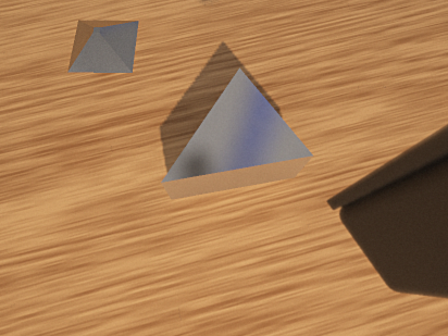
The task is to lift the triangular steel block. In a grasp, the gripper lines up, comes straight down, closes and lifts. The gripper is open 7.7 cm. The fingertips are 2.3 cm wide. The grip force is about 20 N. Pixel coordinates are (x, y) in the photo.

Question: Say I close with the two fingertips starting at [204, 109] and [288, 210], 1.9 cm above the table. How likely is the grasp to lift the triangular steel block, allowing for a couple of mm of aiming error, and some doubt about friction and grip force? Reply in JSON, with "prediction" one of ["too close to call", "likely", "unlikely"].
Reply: {"prediction": "too close to call"}
